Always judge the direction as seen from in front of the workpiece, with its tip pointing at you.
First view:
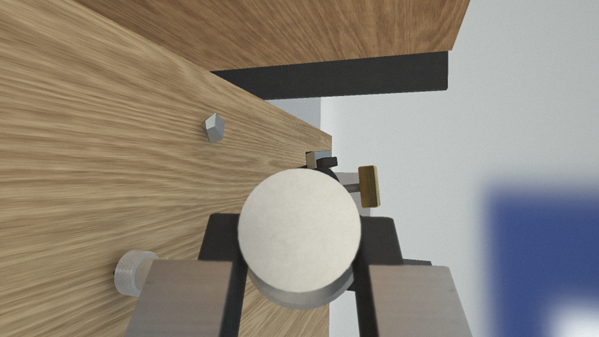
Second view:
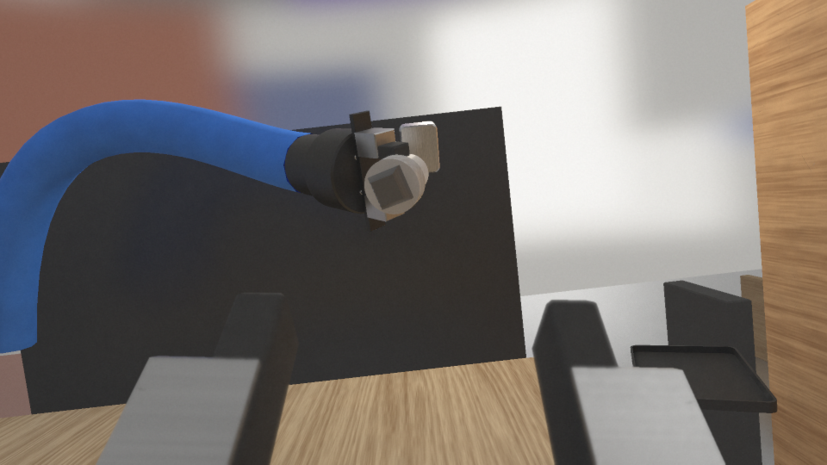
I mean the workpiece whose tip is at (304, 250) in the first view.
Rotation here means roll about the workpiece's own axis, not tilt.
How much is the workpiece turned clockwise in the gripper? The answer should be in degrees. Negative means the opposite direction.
-19
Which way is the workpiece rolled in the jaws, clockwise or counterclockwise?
Counterclockwise
